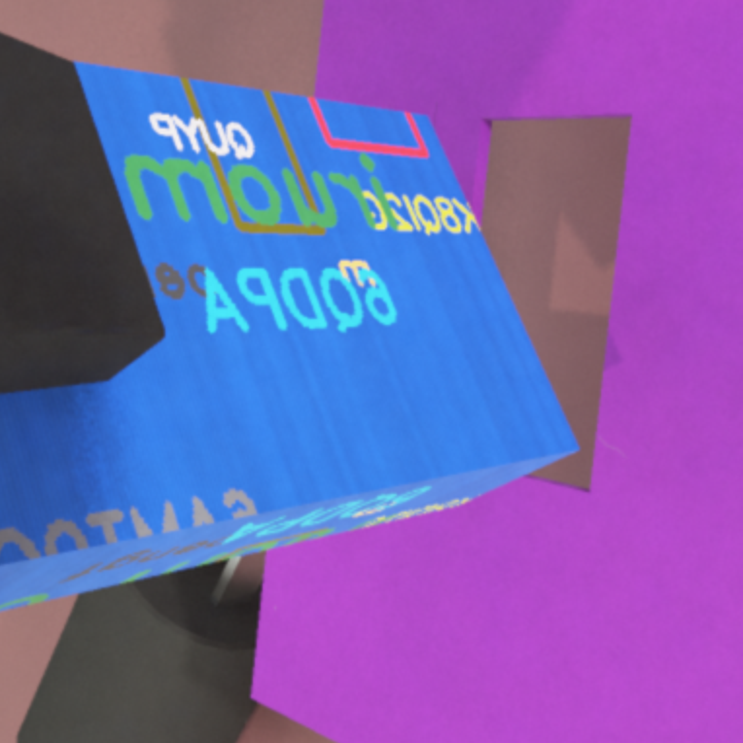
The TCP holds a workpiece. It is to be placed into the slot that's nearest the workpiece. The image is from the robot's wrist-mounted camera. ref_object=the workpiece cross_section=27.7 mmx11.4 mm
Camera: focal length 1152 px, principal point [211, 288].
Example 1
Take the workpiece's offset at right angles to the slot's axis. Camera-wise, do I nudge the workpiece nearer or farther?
farther
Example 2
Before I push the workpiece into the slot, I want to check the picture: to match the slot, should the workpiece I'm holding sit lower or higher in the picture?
higher
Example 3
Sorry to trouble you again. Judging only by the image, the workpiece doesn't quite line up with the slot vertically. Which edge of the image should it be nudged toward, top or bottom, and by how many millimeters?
Top, 1.6 mm
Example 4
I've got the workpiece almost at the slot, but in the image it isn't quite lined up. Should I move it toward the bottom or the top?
top
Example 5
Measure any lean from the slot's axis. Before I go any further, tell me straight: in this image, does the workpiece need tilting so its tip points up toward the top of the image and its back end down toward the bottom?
No
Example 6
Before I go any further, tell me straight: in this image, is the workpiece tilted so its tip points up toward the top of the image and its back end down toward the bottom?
Yes
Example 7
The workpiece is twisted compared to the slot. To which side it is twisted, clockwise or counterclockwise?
Counterclockwise
